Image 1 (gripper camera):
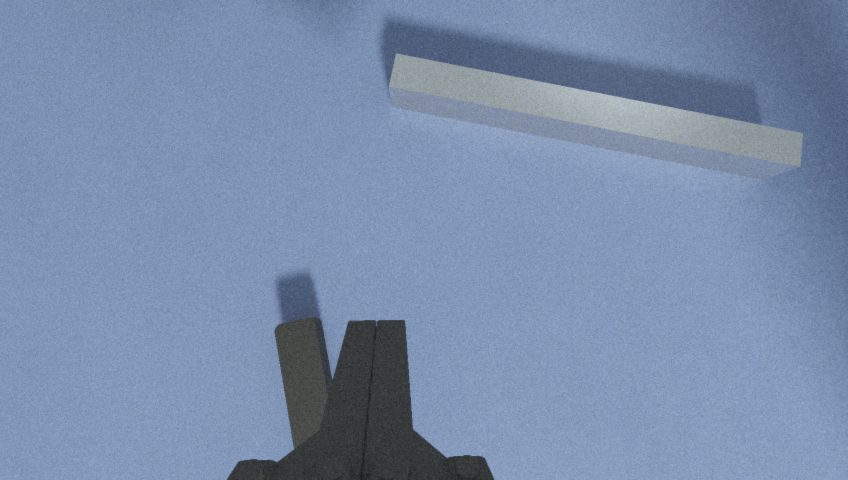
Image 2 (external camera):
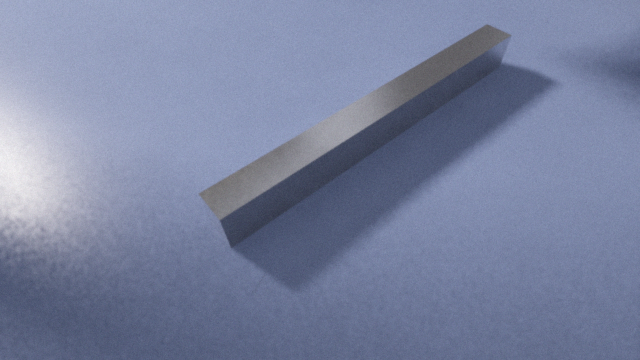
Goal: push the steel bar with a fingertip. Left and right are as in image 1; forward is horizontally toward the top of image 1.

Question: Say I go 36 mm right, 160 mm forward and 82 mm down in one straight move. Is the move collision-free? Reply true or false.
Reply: true
